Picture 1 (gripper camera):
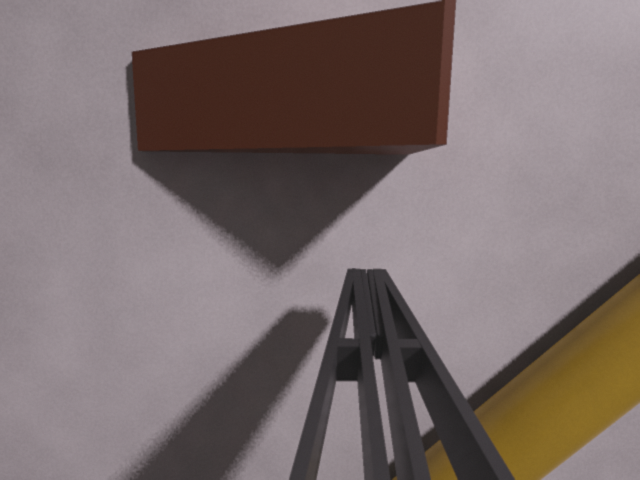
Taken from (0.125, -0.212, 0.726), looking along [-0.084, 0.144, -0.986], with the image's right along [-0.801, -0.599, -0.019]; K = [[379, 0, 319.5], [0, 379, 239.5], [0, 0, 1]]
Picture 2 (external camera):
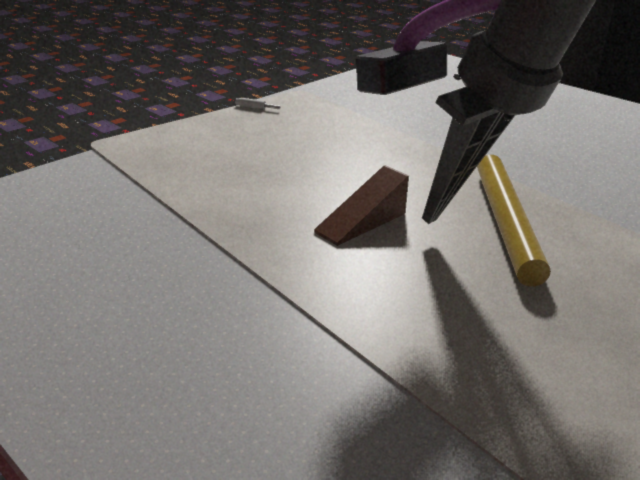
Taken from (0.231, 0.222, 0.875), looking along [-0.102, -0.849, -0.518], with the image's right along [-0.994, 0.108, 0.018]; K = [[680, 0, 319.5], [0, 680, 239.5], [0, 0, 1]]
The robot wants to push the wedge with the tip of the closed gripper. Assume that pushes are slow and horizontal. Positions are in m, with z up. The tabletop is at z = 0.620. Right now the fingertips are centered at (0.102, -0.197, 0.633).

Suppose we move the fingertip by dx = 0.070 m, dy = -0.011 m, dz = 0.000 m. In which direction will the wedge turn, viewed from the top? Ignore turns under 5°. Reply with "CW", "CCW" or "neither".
CW

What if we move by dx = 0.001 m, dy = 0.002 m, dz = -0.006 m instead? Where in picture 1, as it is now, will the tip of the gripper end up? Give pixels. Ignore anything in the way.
(355, 277)

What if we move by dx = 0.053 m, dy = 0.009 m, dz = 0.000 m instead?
(170, 180)
